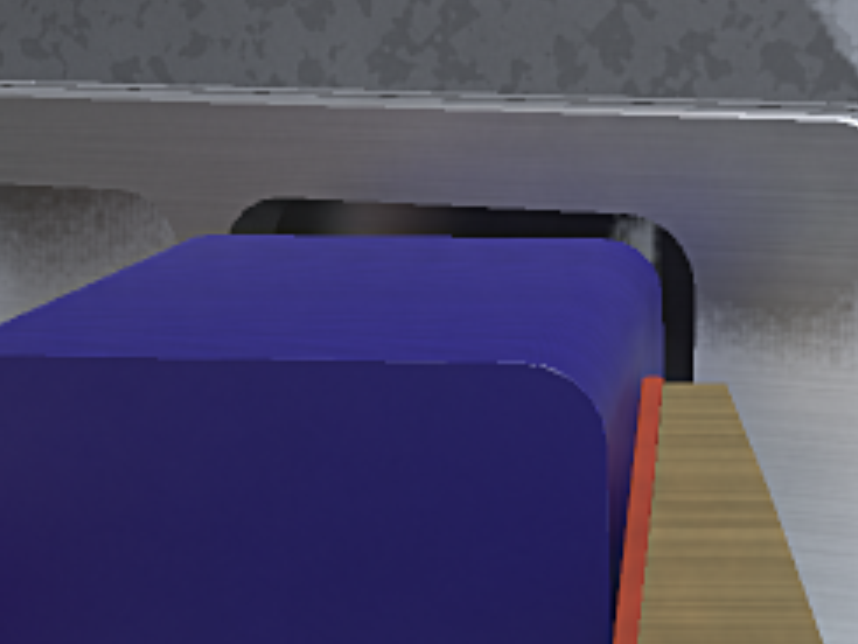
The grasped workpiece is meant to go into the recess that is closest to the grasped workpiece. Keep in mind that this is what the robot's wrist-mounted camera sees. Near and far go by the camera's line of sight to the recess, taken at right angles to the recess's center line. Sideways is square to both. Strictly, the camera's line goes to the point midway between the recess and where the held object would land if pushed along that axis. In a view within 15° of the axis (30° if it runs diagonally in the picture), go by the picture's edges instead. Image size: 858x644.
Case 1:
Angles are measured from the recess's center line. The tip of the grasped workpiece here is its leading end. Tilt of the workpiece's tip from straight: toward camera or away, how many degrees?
Away, 5°
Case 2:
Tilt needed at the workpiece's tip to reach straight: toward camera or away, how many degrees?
Toward, 5°
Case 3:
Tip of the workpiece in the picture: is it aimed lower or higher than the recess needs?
higher
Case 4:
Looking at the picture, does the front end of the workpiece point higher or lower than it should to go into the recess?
higher
